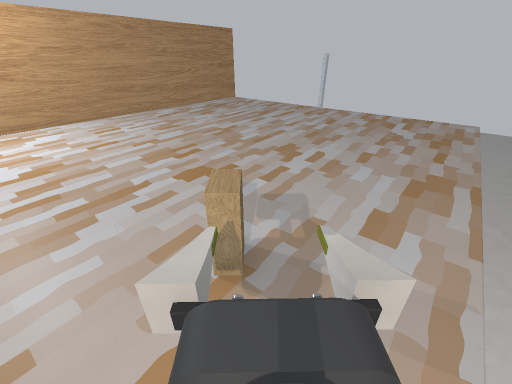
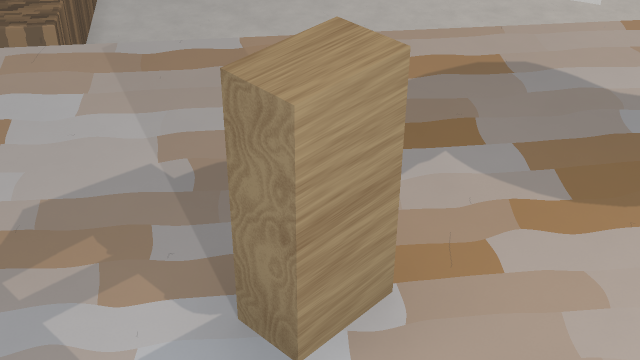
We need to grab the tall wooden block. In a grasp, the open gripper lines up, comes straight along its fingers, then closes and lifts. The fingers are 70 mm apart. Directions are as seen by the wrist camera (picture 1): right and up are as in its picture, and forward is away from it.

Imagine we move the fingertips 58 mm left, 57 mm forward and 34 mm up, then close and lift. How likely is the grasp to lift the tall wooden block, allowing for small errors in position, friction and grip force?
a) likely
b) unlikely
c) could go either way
c

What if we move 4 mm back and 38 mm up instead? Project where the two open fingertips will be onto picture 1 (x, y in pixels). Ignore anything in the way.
[216, 175] and [318, 174]

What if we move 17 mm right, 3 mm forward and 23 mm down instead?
[242, 261] and [340, 260]

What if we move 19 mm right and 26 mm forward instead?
[246, 224] and [332, 223]

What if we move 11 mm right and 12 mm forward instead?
[234, 227] and [328, 226]

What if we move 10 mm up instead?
[217, 215] and [317, 214]

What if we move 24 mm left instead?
[183, 230] and [283, 228]

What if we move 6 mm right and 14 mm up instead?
[225, 209] and [325, 208]

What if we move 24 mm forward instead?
[222, 225] and [309, 224]
